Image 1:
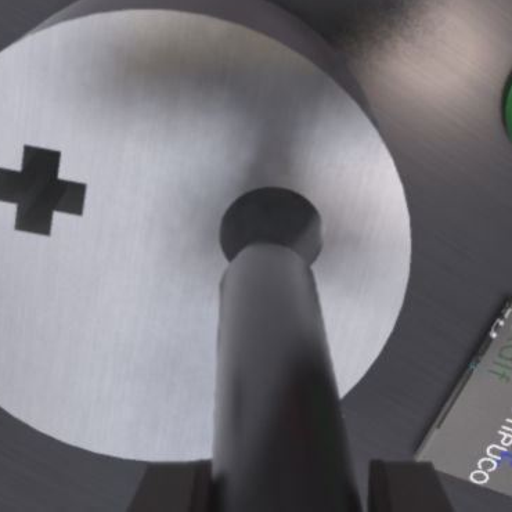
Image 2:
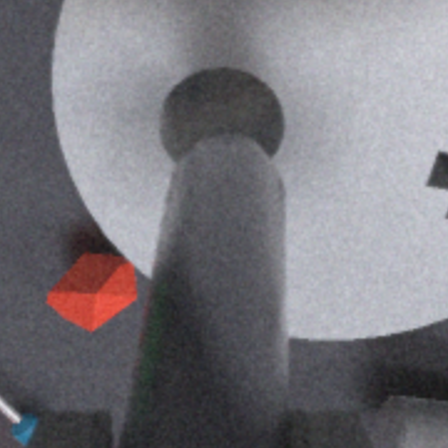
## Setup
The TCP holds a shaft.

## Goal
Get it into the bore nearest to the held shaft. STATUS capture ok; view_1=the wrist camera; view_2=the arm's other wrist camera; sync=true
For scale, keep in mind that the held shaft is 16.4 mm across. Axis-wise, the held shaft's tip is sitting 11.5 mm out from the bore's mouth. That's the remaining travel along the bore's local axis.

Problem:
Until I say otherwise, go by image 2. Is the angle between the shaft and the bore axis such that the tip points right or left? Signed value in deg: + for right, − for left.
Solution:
2.6

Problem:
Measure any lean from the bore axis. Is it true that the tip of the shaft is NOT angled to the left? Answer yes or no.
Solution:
yes

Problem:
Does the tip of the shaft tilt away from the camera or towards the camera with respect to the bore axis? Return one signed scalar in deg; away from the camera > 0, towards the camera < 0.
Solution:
-1.4

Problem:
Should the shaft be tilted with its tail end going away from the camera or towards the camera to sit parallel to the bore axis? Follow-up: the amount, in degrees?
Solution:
Towards, 1.4°
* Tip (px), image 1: (265, 264)
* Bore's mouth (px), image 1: (271, 235)
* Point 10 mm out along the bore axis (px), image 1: (271, 260)
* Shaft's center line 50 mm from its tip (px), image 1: (281, 458)
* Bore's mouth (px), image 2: (221, 126)
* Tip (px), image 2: (228, 159)
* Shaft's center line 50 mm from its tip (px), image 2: (209, 391)
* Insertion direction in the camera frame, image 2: [0.02, -0.36, 0.93]
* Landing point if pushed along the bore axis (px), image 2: (228, 126)
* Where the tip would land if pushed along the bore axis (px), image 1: (266, 235)

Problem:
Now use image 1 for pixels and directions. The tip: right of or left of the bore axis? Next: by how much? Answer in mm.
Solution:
Left, 1.1 mm

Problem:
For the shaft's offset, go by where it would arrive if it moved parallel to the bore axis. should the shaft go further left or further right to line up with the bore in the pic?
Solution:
further right

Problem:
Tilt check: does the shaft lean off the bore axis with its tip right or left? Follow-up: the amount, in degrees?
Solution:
Left, 2.6°

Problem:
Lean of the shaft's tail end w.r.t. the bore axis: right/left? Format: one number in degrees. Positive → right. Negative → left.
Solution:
2.6

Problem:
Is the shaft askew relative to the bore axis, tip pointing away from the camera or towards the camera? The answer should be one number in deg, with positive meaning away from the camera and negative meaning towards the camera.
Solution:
1.5

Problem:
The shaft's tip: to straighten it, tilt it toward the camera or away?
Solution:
Toward, by 1.5°.
